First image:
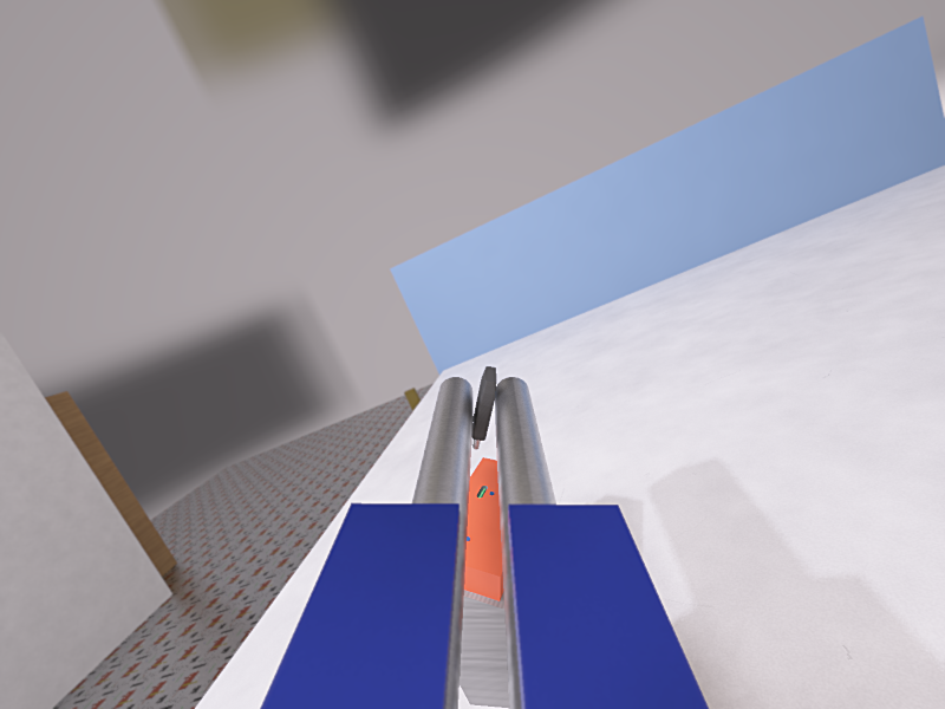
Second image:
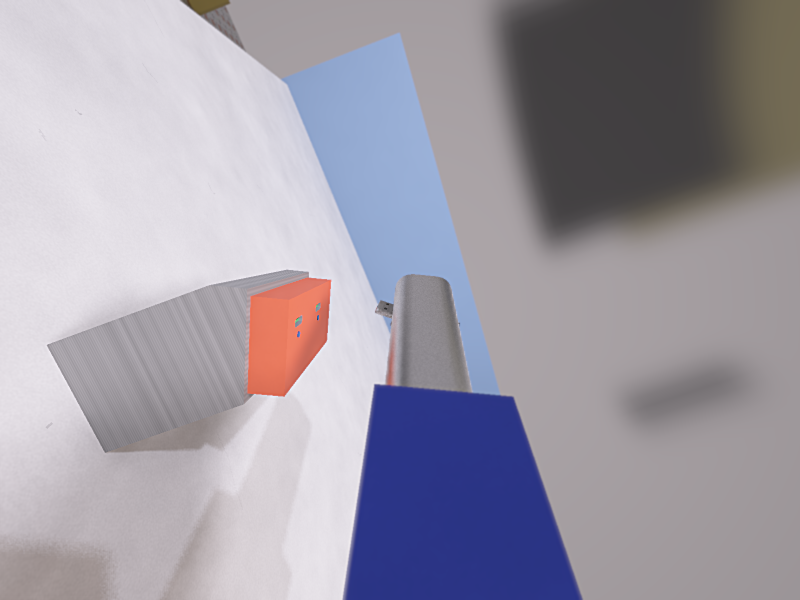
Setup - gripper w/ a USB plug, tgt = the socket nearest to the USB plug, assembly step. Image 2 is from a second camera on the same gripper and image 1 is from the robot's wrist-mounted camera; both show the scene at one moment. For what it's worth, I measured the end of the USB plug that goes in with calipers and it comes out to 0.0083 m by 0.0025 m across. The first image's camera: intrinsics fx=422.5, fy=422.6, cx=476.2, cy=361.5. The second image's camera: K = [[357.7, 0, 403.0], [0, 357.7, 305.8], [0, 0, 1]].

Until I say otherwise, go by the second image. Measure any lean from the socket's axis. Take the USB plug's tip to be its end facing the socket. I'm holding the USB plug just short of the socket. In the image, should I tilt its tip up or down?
Down
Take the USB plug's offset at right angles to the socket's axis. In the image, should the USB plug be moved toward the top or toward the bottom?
Bottom
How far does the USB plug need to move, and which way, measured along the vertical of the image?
2 mm toward the bottom
